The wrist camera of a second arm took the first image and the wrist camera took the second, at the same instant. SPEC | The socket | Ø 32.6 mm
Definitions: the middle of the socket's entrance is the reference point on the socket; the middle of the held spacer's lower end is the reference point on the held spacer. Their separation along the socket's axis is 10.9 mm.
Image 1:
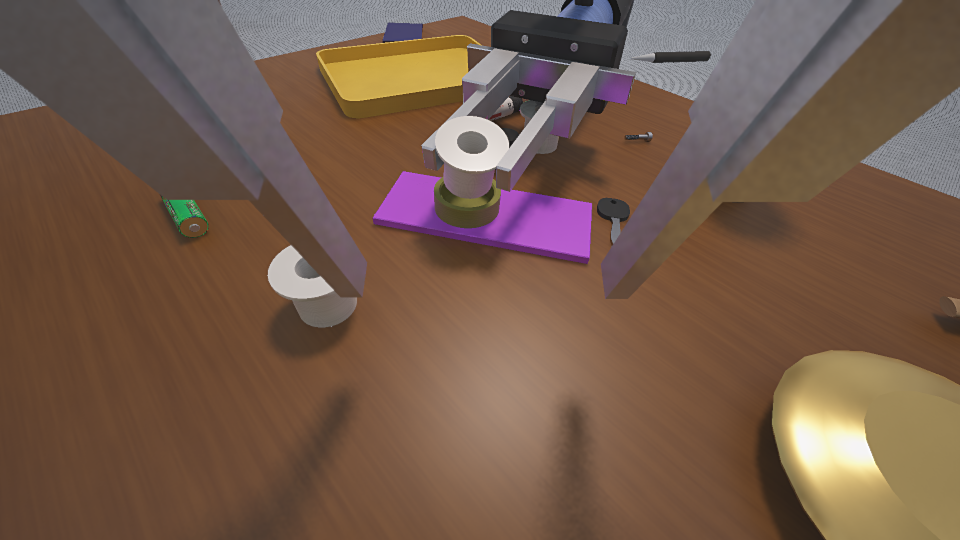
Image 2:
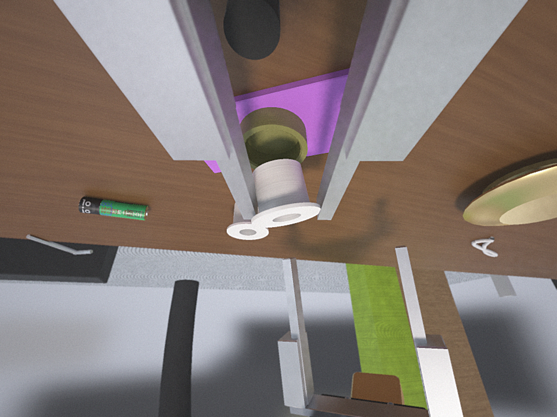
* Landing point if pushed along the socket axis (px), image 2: [276, 156]
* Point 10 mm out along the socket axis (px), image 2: [272, 165]
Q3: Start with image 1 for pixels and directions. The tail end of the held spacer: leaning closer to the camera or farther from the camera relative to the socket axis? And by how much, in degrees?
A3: 16° closer
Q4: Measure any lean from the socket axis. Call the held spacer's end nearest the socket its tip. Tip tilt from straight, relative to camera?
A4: 16° away from the camera.
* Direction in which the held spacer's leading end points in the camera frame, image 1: [-0.10, 0.45, 0.89]
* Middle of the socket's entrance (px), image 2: [272, 151]
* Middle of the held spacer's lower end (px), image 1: [468, 179]
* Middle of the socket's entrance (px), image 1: [467, 189]
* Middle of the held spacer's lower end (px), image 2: [276, 171]
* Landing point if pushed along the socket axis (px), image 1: [467, 194]
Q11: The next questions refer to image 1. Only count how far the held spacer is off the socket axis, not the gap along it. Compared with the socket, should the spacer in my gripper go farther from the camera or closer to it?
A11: It should go farther from the camera.
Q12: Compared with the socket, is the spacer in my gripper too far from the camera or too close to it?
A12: It's too close to the camera.
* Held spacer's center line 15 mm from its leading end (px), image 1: [470, 160]
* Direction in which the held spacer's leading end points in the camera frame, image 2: [-0.20, -0.94, 0.27]
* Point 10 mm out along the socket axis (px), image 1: [467, 175]
